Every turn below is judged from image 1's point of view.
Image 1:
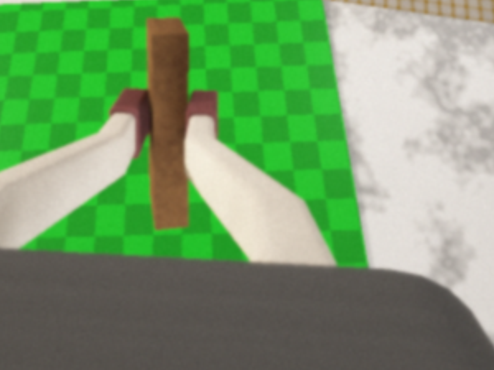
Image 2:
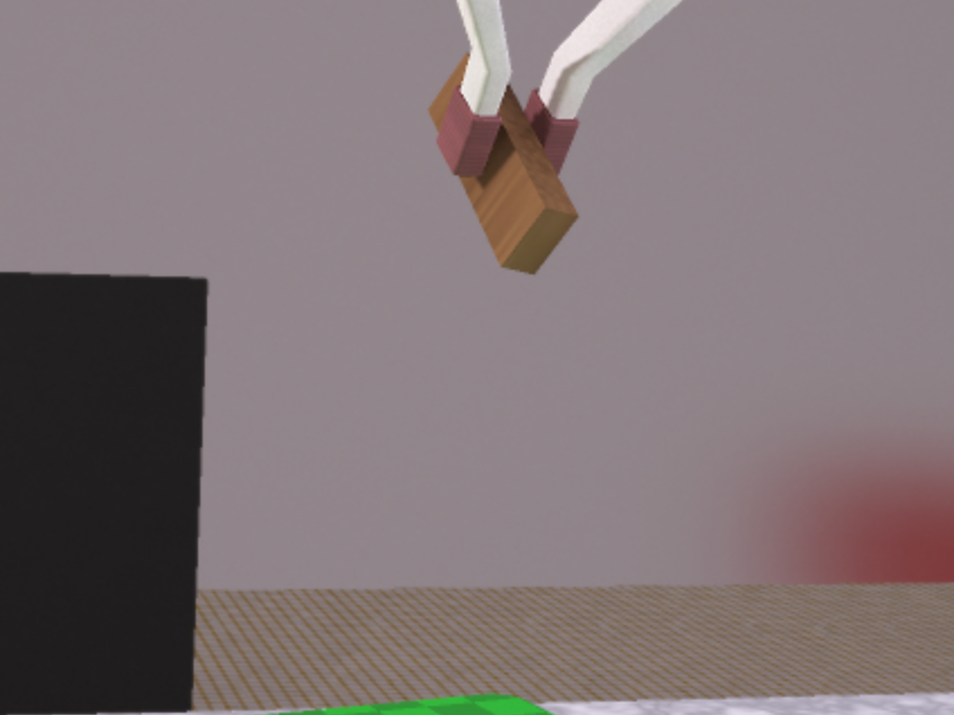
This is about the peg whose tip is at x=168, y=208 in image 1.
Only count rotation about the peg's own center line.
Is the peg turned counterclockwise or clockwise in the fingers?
Counterclockwise
